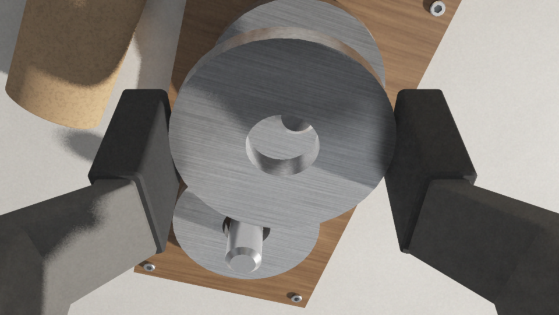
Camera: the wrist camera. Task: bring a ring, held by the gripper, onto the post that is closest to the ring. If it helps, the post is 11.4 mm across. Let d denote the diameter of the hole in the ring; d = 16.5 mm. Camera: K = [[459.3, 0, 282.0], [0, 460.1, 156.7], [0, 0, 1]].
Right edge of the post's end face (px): (313, 117)
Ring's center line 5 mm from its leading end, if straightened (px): (282, 141)
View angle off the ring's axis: 32 degrees
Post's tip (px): (297, 117)
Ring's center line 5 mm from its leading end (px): (282, 142)
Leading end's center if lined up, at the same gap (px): (298, 135)
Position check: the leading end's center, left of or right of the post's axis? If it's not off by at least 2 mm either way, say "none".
Left
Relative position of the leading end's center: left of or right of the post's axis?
Left
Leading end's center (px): (282, 131)
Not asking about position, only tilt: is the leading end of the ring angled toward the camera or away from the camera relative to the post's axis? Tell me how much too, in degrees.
Toward, 3 degrees
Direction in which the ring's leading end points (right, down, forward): [0.00, -0.58, 0.81]
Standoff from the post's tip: 8.8 mm
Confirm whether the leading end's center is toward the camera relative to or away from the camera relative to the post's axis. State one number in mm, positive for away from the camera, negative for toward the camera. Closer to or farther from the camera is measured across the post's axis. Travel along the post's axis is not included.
-1.2
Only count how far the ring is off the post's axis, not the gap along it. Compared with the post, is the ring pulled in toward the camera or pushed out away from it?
Pulled in
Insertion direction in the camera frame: [0.00, -0.54, 0.84]
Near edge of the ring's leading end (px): (278, 26)
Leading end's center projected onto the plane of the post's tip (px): (282, 113)
